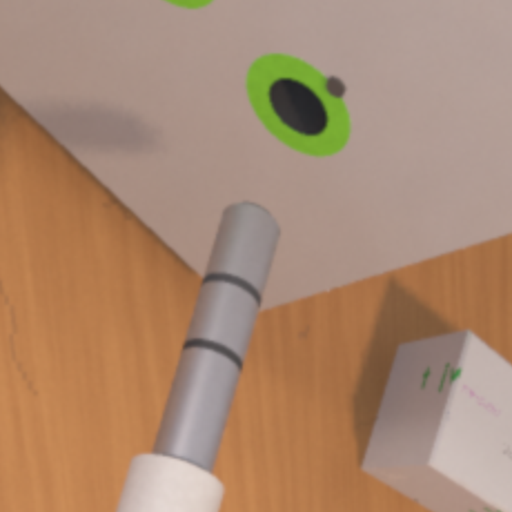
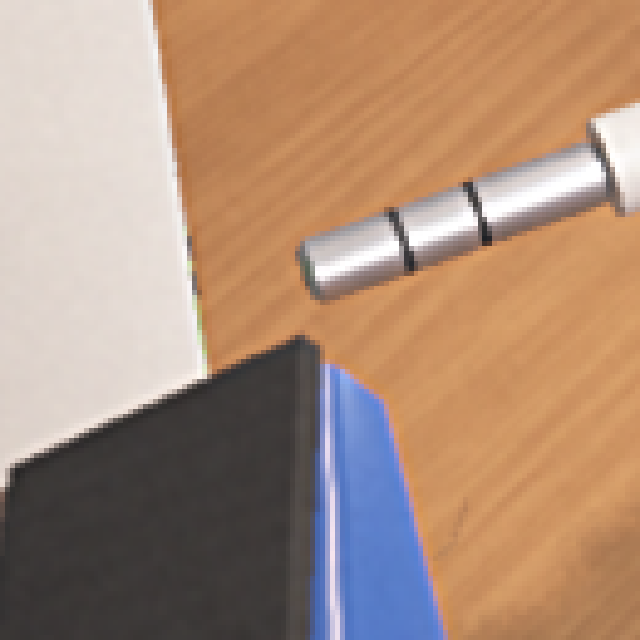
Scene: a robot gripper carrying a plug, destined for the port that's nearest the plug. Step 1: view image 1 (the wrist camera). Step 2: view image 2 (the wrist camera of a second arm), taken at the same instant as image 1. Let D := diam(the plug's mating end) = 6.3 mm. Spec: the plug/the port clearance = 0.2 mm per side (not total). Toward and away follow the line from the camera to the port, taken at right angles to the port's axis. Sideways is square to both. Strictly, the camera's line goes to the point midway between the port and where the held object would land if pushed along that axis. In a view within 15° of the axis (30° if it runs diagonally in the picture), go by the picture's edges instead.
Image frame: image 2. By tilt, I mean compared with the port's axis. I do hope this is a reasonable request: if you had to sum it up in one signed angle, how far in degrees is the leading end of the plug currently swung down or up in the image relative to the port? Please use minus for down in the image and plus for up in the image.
-10°

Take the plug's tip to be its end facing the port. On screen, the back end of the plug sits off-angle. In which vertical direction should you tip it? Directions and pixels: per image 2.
Down

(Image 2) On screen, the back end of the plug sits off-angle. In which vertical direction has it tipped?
Up

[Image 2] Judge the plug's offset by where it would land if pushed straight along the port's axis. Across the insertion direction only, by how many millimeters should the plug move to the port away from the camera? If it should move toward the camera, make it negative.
-5 mm

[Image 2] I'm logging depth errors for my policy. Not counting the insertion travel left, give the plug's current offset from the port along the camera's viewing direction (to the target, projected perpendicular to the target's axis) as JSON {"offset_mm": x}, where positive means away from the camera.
{"offset_mm": 5}

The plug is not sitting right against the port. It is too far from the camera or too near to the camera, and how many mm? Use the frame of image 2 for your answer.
Too far from the camera, by 5 mm.
